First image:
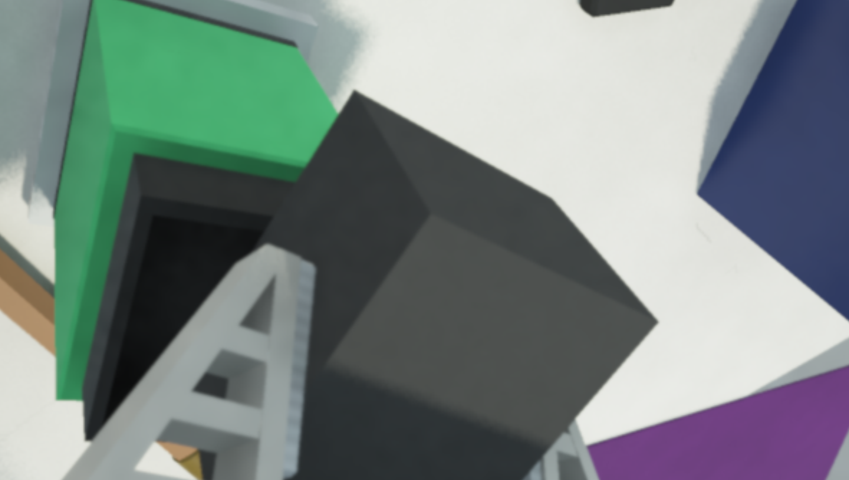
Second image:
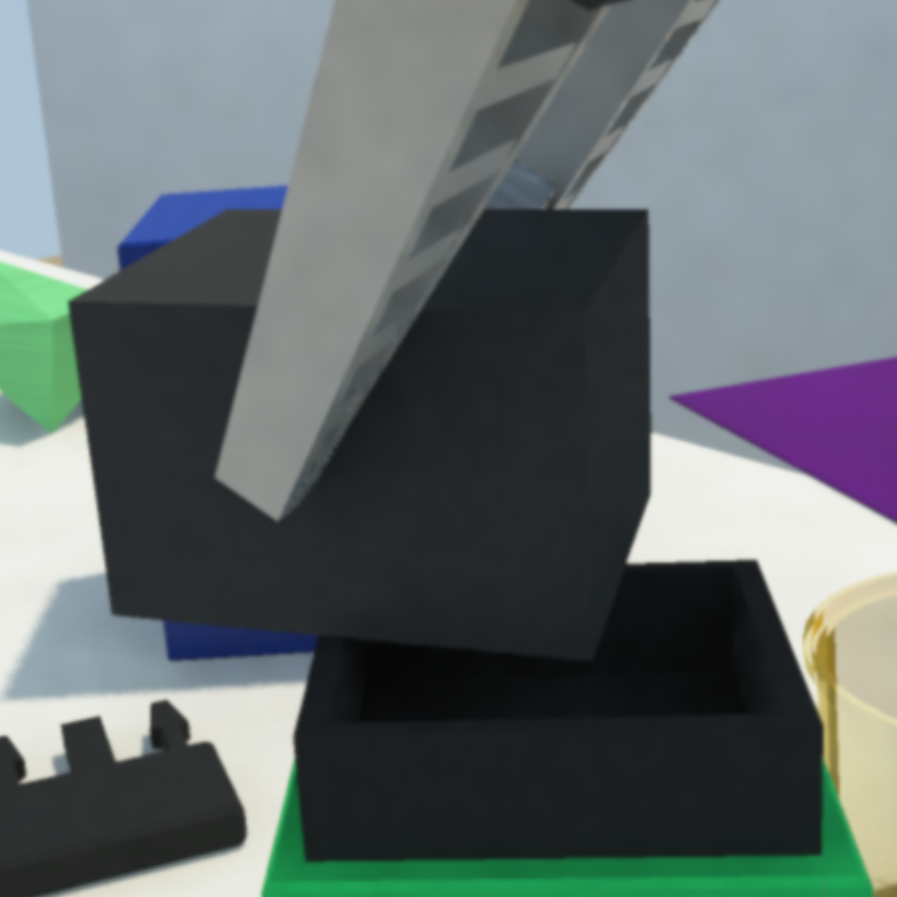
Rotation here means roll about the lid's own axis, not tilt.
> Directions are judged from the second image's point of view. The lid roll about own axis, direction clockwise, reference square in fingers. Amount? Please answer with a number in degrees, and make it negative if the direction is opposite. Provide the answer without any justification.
-3
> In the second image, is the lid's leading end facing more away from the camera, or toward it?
Away
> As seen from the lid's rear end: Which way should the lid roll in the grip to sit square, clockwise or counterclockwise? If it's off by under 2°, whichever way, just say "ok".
Clockwise
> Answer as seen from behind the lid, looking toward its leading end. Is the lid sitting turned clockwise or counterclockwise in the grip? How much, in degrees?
Counterclockwise, 3°
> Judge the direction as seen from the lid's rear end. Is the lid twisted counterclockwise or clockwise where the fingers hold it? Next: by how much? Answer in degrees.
Counterclockwise, 3°
